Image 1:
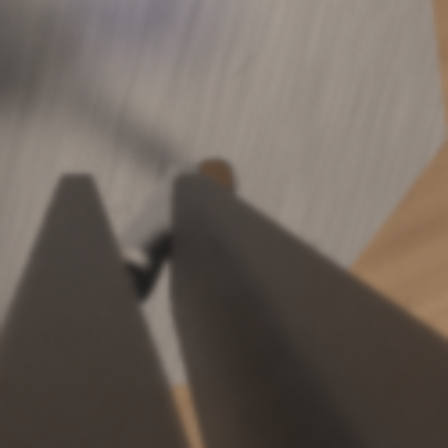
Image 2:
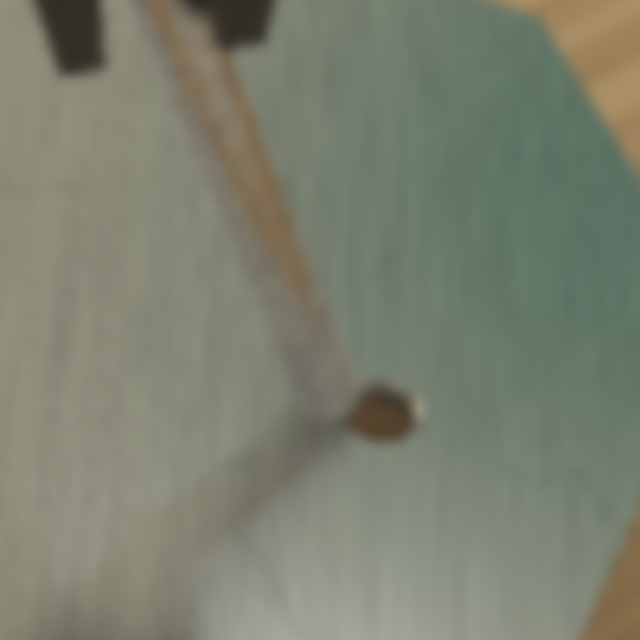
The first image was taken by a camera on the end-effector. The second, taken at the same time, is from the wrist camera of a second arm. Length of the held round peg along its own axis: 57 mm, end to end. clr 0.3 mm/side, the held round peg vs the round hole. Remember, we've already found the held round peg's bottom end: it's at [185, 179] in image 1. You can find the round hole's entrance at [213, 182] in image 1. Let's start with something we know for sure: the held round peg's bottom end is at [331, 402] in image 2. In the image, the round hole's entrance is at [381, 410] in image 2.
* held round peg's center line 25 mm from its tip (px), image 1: [164, 213]
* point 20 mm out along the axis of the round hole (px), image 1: [257, 234]
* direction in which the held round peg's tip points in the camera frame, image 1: [0.23, -0.02, 0.97]
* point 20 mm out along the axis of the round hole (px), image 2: [402, 236]
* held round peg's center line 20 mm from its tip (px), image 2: [258, 219]
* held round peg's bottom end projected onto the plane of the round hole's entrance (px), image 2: [331, 408]
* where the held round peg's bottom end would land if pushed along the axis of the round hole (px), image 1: [183, 177]
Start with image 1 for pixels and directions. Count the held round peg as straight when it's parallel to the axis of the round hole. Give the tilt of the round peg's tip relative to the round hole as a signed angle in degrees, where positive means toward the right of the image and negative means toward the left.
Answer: +17°
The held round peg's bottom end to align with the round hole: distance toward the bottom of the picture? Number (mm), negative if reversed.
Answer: 0.8
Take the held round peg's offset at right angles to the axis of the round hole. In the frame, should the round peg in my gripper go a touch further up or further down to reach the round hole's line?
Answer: down
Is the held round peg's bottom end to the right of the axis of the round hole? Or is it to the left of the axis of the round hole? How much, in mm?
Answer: 3.8 mm left
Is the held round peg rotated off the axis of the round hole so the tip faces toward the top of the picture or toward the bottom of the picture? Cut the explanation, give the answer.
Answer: down
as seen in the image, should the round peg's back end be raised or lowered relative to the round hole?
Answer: it should be lowered.
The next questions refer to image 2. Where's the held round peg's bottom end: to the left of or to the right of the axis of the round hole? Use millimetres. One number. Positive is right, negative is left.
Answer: -3.9
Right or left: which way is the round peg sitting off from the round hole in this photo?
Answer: left
